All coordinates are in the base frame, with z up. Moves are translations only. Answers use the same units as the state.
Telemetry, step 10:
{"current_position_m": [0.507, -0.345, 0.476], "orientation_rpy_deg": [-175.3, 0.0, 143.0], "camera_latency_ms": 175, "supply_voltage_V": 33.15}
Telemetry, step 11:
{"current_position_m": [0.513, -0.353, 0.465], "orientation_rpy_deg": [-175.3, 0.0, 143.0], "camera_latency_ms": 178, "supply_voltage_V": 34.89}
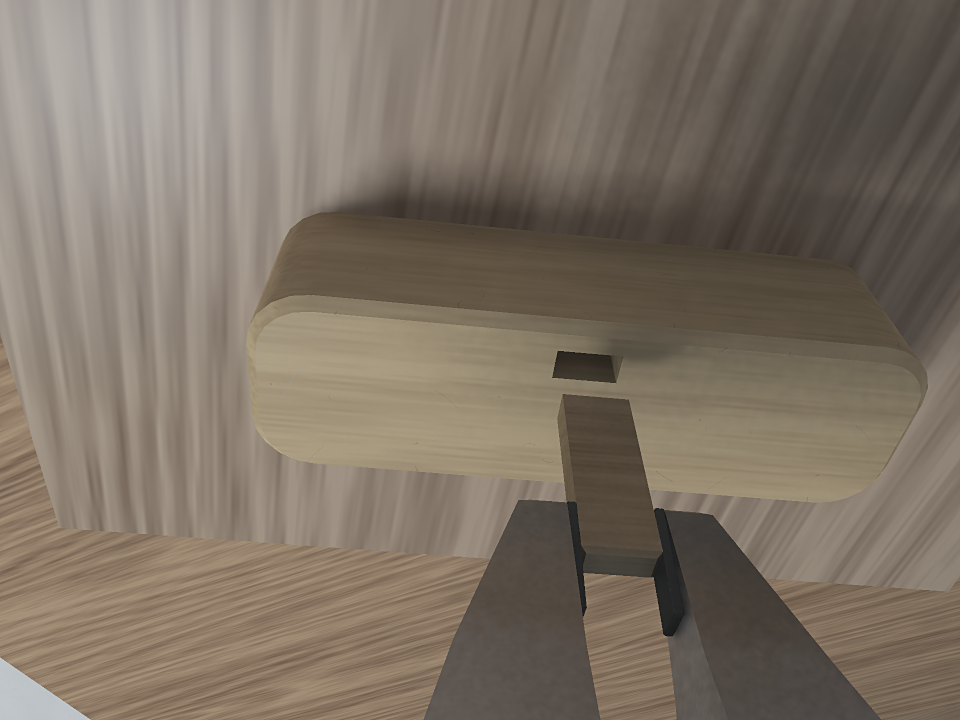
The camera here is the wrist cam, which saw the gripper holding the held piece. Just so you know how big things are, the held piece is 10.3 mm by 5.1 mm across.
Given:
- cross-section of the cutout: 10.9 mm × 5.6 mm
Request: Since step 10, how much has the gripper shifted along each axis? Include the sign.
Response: [0.006, -0.008, -0.011]

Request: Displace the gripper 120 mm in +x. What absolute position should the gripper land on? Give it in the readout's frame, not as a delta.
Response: [0.633, -0.353, 0.465]
